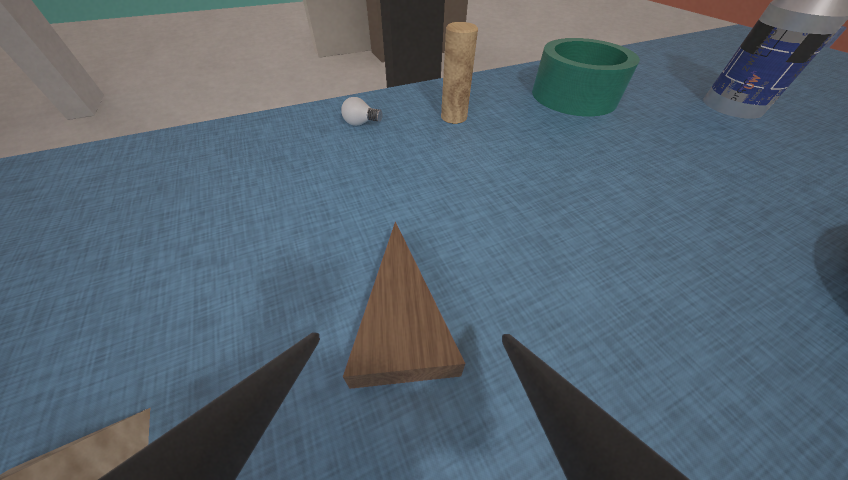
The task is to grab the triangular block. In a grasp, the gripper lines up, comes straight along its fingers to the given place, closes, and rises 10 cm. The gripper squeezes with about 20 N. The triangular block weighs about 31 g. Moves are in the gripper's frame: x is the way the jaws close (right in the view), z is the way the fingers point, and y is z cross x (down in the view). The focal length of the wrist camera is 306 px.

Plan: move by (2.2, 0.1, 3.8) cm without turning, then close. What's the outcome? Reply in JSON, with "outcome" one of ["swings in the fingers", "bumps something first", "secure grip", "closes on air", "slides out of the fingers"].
{"outcome": "bumps something first"}

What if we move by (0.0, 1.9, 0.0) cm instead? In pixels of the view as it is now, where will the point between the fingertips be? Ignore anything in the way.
(410, 376)

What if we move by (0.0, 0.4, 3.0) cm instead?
(412, 319)
